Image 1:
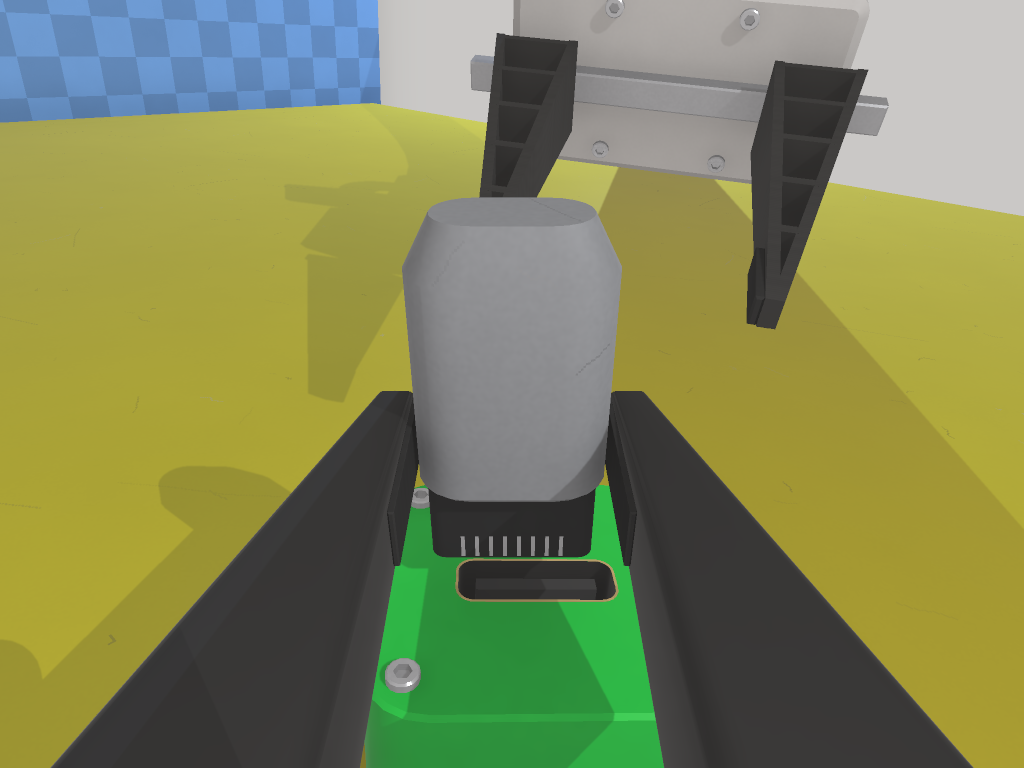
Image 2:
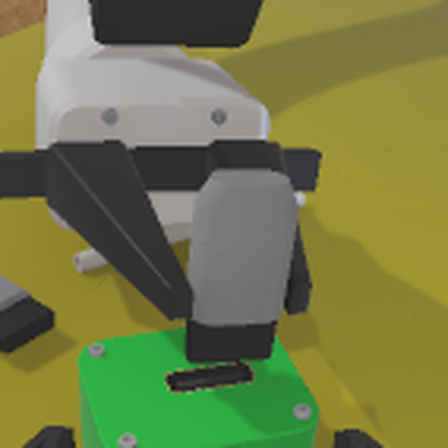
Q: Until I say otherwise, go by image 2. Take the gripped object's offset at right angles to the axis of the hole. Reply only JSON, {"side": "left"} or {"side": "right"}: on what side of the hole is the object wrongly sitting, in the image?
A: {"side": "right"}
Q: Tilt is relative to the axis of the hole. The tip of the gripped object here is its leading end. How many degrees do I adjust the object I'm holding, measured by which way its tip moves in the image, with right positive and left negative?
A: 2°
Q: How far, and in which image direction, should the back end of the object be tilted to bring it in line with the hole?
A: 2° to the left
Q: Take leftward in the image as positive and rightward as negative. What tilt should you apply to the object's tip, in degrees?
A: -2°
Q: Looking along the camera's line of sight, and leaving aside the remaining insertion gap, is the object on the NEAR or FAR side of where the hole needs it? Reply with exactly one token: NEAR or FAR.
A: FAR
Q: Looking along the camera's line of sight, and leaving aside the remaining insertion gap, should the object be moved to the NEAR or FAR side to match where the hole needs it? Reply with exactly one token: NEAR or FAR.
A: NEAR
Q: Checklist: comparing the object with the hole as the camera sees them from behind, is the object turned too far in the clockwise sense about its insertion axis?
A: Yes
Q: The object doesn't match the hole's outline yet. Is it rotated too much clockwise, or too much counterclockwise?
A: It's rotated too much clockwise.
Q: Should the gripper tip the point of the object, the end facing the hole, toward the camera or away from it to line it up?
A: Away from it
